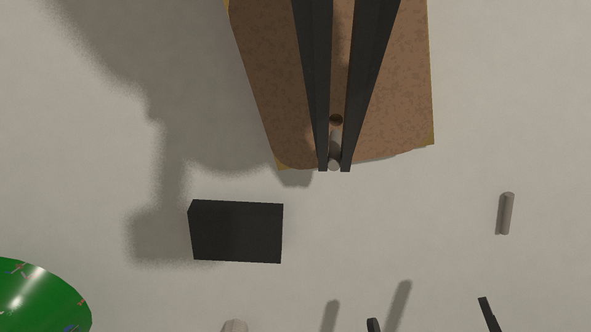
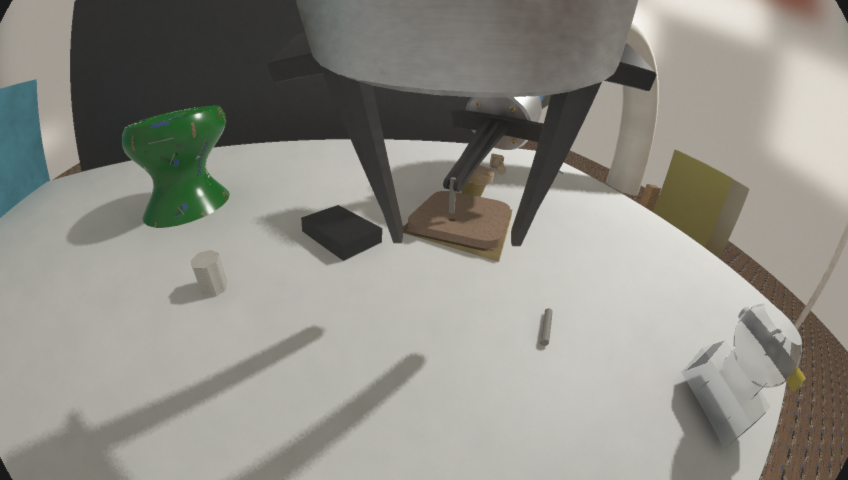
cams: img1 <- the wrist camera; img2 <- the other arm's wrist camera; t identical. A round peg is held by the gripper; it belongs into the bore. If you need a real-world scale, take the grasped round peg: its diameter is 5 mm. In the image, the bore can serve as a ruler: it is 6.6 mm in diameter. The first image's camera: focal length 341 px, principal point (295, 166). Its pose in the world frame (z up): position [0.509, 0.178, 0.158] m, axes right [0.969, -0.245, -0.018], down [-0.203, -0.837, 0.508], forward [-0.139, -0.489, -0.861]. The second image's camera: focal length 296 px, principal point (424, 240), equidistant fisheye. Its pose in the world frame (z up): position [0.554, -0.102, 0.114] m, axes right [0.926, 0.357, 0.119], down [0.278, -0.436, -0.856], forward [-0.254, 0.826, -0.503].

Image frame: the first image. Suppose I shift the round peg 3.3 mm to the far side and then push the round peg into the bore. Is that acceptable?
Not yet. That move goes the wrong way. Tilt the round peg's rear end 2.3° right, pivoting on its tip. Shift the round peg 3.3 mm to the near side. Then guide it straight in.
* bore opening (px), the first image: (335, 120)
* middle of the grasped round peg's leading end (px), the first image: (335, 133)
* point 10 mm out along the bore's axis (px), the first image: (336, 129)
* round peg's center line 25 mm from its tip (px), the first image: (333, 161)
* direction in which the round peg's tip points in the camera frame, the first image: [0.13, -0.52, 0.85]
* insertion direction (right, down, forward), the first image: [0.09, -0.52, 0.85]
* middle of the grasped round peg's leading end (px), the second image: (451, 212)
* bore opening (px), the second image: (452, 219)
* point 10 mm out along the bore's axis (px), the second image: (453, 208)
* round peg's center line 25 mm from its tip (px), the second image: (453, 182)
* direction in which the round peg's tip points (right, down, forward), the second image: [-0.02, 0.89, 0.46]
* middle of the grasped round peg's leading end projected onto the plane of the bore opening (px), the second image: (450, 221)
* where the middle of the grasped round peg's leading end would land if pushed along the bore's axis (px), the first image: (335, 126)
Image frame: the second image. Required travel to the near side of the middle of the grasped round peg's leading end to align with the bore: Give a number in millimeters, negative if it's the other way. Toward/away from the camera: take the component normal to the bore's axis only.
-3.0
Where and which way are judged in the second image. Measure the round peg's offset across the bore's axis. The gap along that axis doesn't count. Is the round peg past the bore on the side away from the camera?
No
